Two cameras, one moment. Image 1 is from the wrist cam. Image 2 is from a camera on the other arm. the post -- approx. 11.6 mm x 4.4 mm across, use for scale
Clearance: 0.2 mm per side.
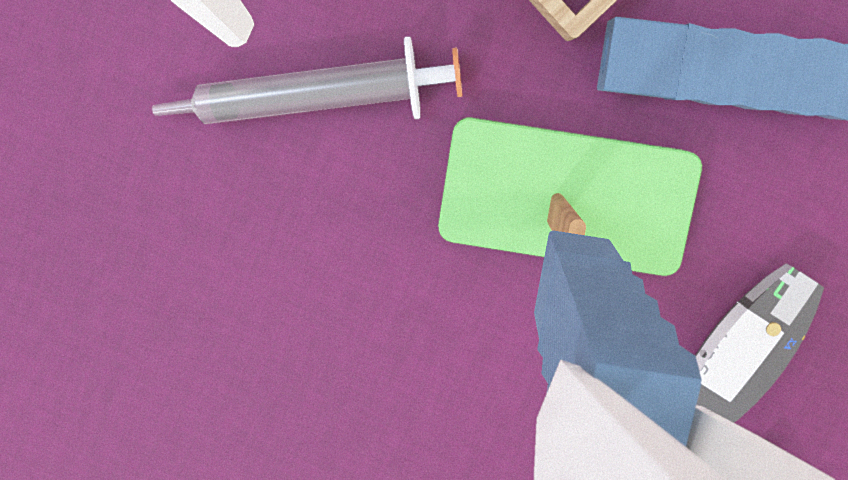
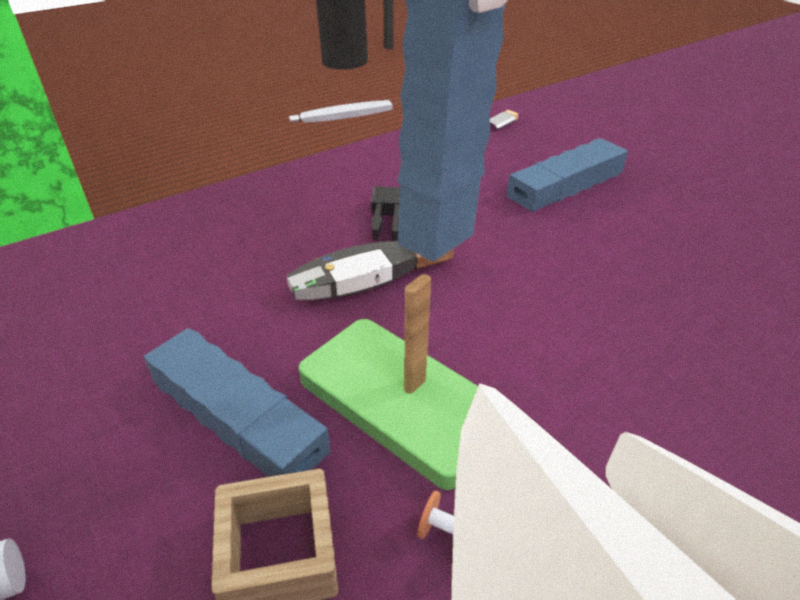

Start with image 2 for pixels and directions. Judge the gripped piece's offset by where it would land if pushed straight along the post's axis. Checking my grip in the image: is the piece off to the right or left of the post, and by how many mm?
Right, 5.4 mm
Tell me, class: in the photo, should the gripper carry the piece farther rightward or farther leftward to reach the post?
It should carry it farther leftward.
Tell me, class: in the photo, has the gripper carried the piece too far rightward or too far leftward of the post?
It has carried it too far rightward.
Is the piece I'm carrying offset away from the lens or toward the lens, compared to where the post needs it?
It's offset away from the lens.
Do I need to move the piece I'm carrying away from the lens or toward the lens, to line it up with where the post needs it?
I need to move it toward the lens.
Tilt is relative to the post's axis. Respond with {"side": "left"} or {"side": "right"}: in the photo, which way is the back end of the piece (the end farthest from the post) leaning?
{"side": "right"}
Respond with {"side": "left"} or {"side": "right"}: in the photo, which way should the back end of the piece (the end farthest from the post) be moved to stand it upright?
{"side": "left"}
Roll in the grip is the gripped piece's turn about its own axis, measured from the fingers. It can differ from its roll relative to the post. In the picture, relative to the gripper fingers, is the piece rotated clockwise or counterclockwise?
It's rotated counterclockwise.
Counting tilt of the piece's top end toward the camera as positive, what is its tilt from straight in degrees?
-2°
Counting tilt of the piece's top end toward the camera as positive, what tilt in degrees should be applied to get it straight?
2°
